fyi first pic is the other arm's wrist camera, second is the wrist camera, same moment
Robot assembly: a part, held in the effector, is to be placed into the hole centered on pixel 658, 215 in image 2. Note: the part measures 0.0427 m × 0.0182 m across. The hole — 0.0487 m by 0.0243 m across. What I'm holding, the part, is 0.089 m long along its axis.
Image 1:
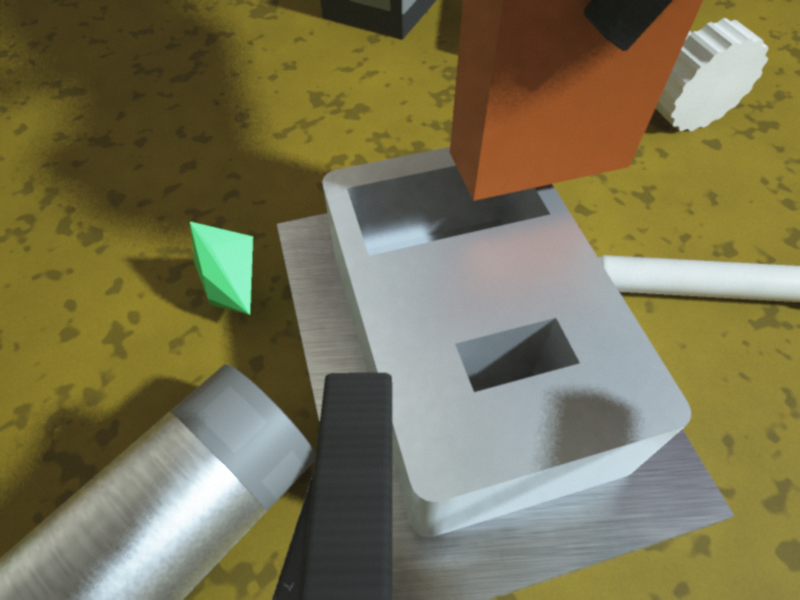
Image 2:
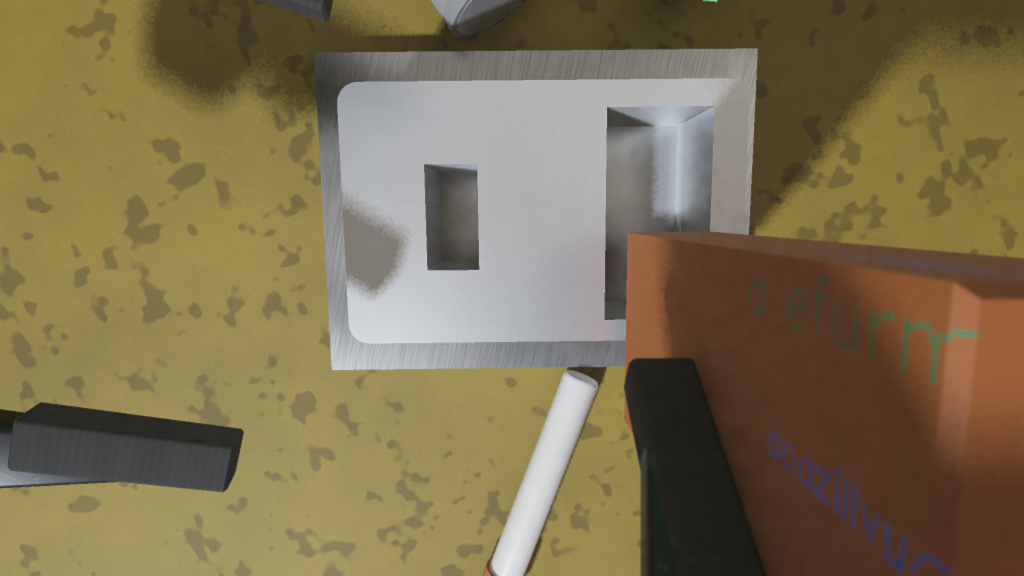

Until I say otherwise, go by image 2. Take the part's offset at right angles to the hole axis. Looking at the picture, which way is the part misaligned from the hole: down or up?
Down
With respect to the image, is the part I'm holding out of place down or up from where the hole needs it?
down
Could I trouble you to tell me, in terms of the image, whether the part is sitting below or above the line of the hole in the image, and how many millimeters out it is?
Below, 23.2 mm
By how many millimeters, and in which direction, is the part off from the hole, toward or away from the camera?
9.0 mm away from the camera
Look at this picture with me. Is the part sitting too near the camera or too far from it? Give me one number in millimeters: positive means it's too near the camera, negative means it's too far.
-9.0 mm
